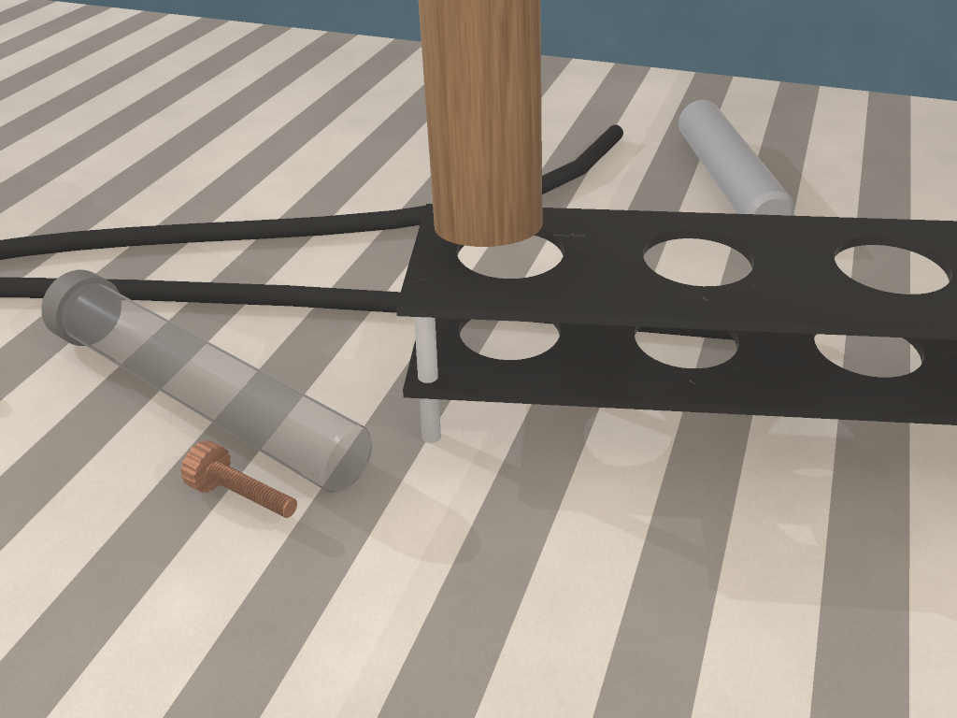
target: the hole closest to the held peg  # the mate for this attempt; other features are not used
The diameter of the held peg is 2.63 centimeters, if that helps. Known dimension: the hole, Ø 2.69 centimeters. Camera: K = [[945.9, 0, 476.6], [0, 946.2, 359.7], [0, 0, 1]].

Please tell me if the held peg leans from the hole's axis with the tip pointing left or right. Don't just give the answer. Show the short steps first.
Tip at [488, 224]
50 mm back along its center line: [479, 9]
If it were straight, that would be at [486, 16]
The difference has a component of 7.2 px left
At about 4.66 px/mm, that's 7.2 / 4.66 = 1.5 mm
Its top leans asin(1.5 / 50) = 2° that way, so its tip points right
=> Right
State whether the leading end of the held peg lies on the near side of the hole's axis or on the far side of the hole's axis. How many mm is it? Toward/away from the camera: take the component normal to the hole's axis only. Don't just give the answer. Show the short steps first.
Tip at [488, 224], hole at [510, 249]
Gap along the axis ≈ 8.2 mm
Pushed straight in, it lands at [488, 253]
Its miss has a component of 3.8 px to the near side
Scale that way ≈ 2.06 px/mm
Offset = 3.8 / 2.06 = 1.8 mm
=> 1.8 mm to the near side
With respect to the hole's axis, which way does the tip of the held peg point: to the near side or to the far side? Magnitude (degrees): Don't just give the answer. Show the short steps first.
Tip at [488, 224]
50 mm back along its center line: [479, 9]
If it were straight, that would be at [486, 16]
The difference has a component of 8.1 px to the far side
At about 1.46 px/mm, that's 8.1 / 1.46 = 5.5 mm
Its top leans asin(5.5 / 50) = 6° that way, so its tip points to the near side
=> 6° to the near side
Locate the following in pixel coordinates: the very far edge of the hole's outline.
[509, 223]
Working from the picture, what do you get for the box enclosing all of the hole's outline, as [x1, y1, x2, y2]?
[456, 223, 563, 278]
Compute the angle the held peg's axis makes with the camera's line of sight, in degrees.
67
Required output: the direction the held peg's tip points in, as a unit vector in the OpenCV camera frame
[0.04, 0.86, 0.51]
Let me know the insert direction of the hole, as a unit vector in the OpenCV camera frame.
[0.01, 0.80, 0.61]
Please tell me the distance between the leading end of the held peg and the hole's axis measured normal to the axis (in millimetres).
5.7
